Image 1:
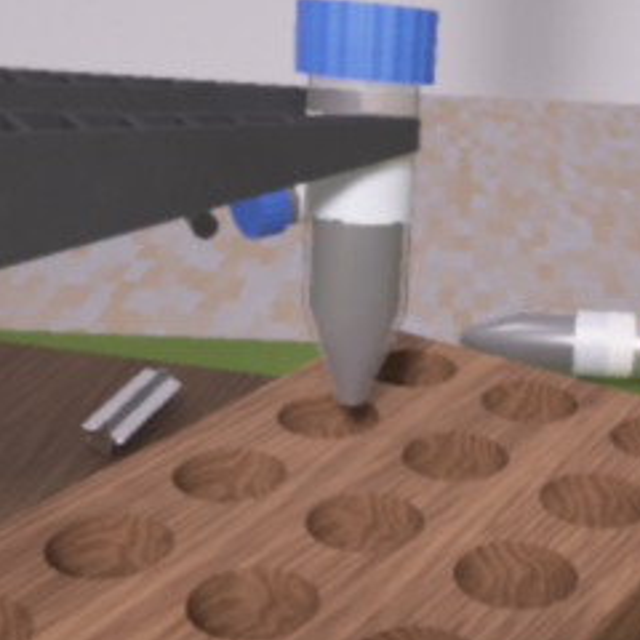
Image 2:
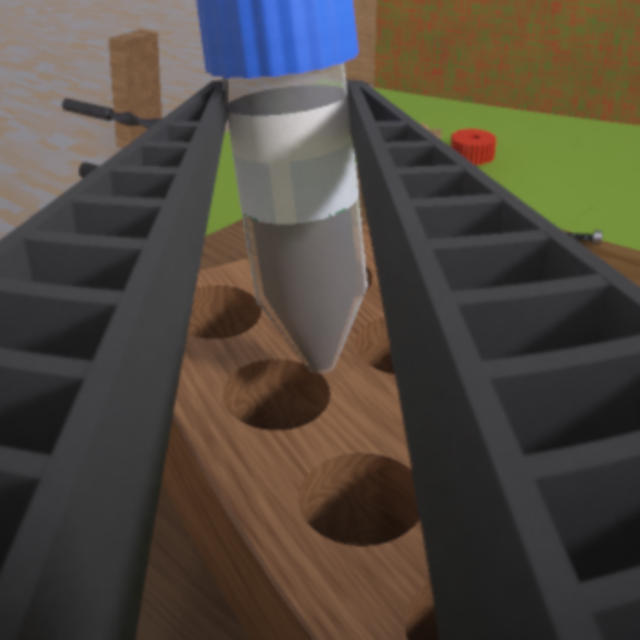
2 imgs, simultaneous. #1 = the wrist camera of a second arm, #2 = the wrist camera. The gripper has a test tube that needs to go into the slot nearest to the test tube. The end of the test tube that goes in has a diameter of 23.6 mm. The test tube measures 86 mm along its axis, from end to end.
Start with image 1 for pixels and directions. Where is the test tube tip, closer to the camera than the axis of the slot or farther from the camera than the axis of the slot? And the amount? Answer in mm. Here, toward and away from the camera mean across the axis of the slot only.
8.7 mm closer

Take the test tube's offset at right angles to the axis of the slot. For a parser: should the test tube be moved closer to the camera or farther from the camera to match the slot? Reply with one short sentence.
It should be moved farther from the camera.

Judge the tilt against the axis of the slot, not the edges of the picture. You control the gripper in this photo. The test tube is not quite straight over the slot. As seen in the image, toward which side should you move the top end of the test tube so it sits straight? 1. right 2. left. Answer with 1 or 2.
2

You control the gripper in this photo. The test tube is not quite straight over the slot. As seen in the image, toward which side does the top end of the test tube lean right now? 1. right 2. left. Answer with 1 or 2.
1

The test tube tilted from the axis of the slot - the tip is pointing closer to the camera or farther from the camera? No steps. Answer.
closer

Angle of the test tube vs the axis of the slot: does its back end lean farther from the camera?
yes

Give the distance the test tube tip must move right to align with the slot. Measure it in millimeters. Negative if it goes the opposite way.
-5.1

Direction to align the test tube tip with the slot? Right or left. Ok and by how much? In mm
5.1 mm left
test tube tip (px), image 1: x=350, y=401
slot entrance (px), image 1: x=328, y=416
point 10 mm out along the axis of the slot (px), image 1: x=327, y=378
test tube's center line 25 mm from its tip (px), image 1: x=354, y=294
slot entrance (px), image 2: x=276, y=392
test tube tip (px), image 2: x=321, y=366
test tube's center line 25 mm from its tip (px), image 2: x=309, y=274
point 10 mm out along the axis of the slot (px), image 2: x=276, y=362
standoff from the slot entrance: 7.9 mm
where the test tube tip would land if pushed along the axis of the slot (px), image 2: x=320, y=390
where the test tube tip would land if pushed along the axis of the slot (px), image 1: x=350, y=432
